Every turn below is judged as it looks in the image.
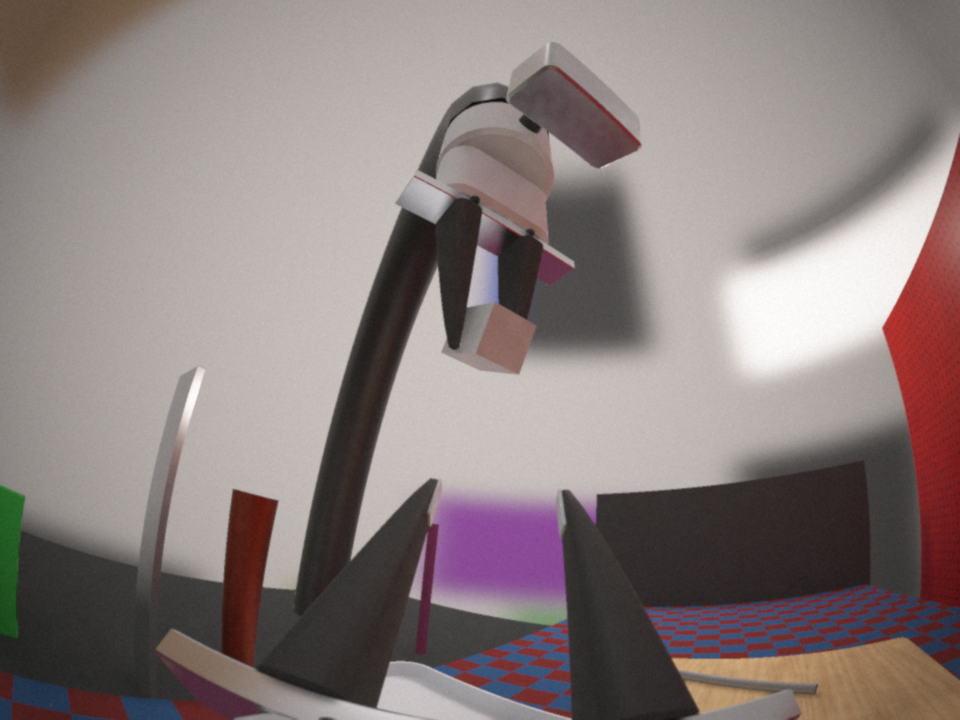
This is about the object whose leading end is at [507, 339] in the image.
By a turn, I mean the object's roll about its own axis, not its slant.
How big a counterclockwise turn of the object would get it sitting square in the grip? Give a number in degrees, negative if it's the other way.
+3
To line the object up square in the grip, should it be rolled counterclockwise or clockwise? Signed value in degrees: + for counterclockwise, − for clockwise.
+3
